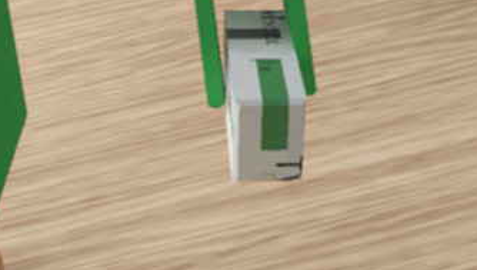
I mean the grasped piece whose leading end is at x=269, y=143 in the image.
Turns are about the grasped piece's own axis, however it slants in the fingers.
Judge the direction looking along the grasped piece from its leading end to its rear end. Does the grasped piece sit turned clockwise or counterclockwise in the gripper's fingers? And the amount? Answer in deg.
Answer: 8° clockwise
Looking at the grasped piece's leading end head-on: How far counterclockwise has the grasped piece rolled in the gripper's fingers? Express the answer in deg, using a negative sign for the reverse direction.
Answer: -8
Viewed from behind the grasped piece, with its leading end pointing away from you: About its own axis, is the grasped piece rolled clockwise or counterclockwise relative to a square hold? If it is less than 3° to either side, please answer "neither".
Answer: Counterclockwise
